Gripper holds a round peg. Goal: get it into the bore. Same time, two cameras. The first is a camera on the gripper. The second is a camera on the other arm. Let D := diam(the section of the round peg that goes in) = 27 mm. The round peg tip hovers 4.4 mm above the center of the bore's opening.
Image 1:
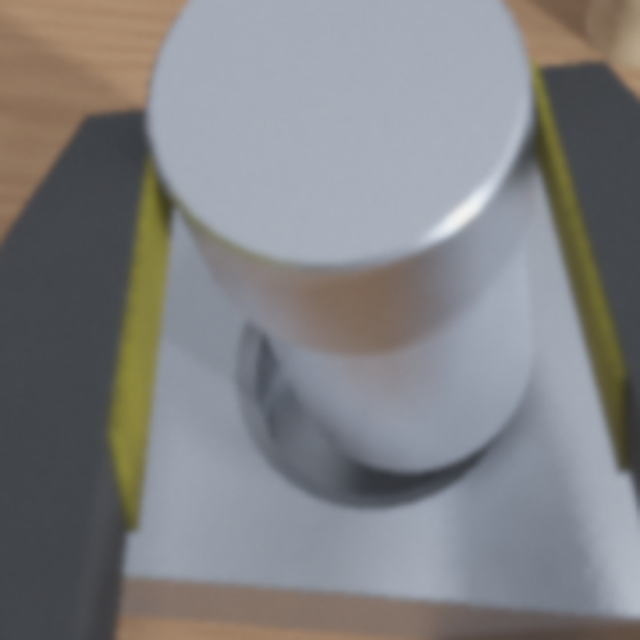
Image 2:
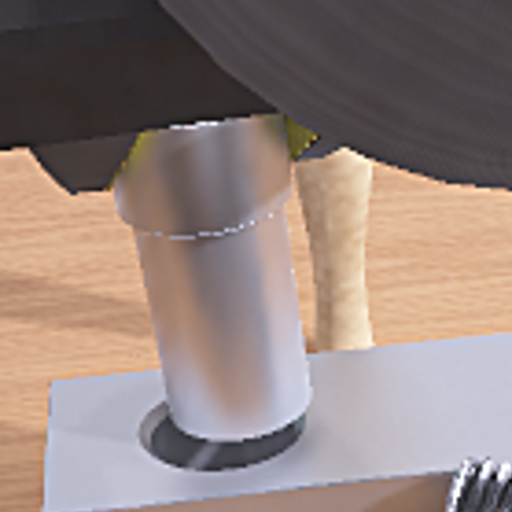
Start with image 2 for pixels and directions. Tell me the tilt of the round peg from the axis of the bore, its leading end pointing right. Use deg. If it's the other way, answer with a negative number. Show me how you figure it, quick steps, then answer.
Leading end at (240, 401)
50 mm back along its center line: (198, 154)
If it were straight, that would be at (214, 152)
The difference has a component of 16.1 px left
At about 5.86 px/mm, that's 16.1 / 5.86 = 2.7 mm
Its tail end leans asin(2.7 / 50) = 3° that way, so its leading end points right
=> 3
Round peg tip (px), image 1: (410, 345)
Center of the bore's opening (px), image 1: (376, 363)
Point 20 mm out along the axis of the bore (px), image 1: (364, 297)
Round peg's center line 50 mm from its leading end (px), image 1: (353, 147)
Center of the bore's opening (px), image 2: (222, 425)
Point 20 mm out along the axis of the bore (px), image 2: (211, 333)
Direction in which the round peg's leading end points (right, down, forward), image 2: [0.07, 0.82, 0.57]
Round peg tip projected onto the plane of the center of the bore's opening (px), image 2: (242, 421)
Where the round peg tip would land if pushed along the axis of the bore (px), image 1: (412, 359)
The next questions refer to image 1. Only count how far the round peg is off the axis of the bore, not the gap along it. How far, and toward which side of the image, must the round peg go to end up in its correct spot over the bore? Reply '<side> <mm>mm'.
left 4.1mm
